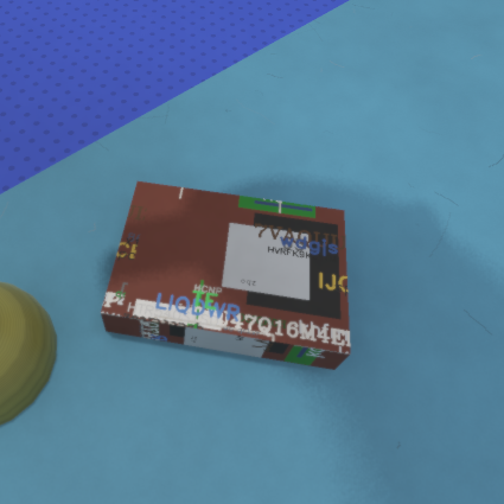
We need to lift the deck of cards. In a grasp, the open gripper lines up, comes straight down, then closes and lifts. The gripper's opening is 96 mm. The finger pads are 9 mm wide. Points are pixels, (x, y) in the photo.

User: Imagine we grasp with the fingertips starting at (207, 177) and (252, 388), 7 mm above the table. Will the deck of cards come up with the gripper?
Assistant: Yes.
